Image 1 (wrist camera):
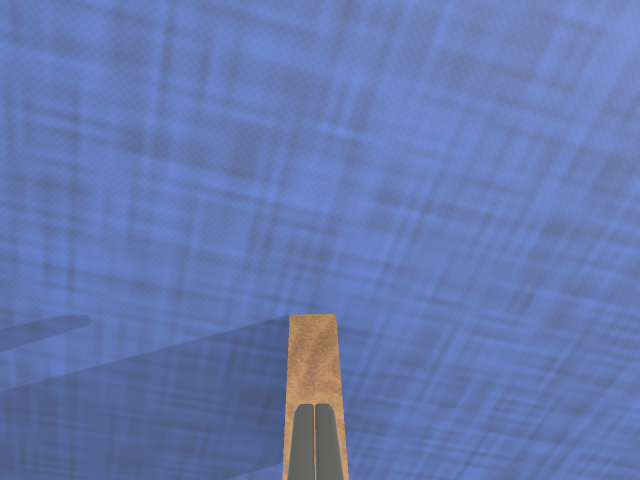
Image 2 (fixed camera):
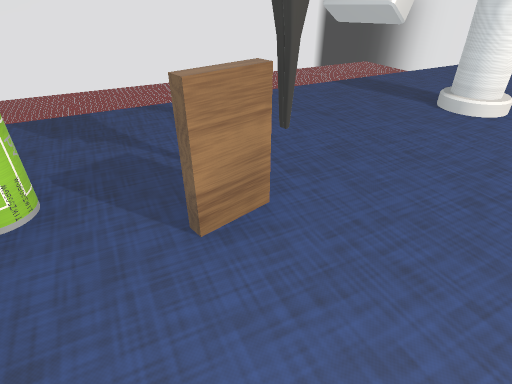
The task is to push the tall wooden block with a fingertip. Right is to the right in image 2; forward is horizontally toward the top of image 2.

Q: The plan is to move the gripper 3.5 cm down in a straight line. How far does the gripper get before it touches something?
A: All the way
